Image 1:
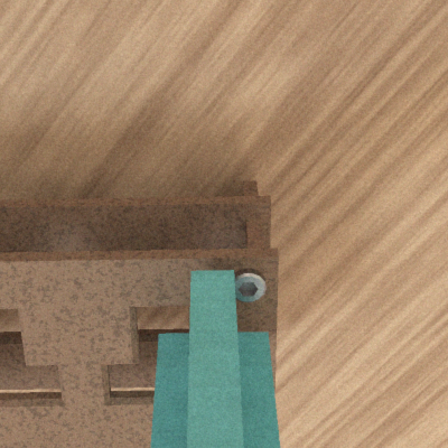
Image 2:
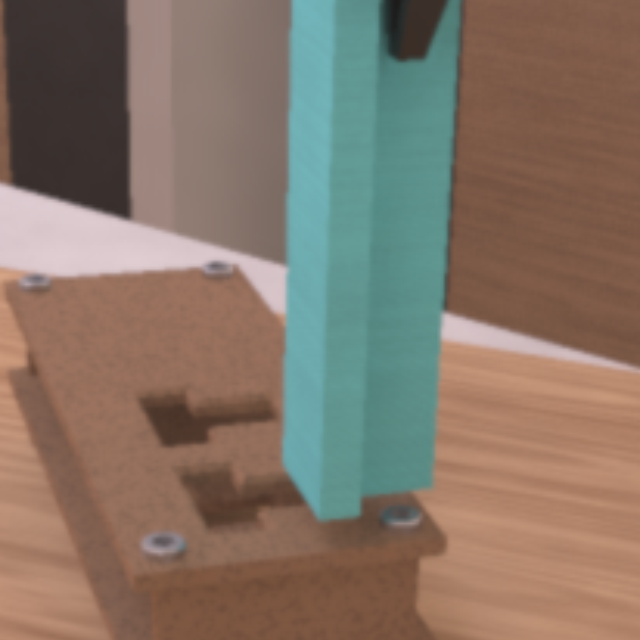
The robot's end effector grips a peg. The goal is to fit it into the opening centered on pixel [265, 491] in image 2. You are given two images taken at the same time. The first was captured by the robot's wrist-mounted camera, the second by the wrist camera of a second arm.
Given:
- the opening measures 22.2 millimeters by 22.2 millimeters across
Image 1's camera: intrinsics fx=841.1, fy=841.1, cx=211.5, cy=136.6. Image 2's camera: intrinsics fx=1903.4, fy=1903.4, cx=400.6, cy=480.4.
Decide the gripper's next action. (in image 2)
Move the peg 15.1 mm left and 5.3 mm farther from the camera. Then slide it straight in.
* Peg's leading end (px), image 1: (213, 316)
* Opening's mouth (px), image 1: (163, 356)
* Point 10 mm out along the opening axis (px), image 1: (161, 394)
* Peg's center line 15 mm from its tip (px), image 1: (214, 374)
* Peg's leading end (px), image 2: (363, 484)
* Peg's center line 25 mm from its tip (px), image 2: (369, 331)
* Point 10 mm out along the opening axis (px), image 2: (265, 433)
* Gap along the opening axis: 4.3 mm
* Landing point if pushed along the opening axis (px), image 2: (362, 509)
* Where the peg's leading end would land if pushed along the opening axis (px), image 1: (213, 301)
